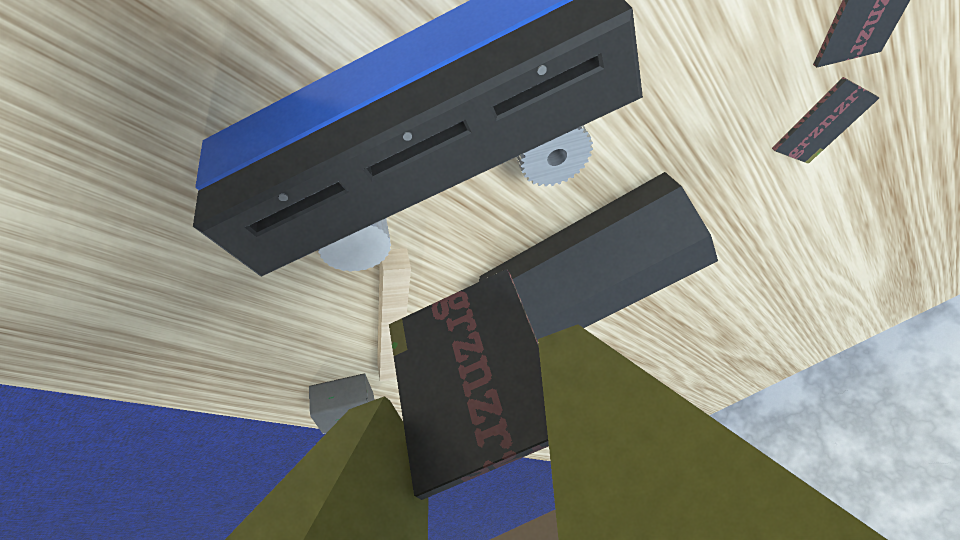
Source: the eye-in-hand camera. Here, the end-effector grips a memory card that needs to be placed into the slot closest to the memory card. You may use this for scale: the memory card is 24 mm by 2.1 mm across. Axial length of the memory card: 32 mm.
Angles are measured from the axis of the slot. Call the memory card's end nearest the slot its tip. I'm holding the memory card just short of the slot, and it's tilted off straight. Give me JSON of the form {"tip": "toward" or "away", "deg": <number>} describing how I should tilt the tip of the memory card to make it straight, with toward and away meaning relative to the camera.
{"tip": "toward", "deg": 6}
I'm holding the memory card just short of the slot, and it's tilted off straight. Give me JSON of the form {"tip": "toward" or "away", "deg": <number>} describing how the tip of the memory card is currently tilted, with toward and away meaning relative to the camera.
{"tip": "away", "deg": 6}
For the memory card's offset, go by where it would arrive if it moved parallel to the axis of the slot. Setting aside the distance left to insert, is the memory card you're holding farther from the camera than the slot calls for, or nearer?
Farther
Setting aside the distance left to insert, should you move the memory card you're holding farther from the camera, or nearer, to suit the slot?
Nearer
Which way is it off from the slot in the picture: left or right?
Left
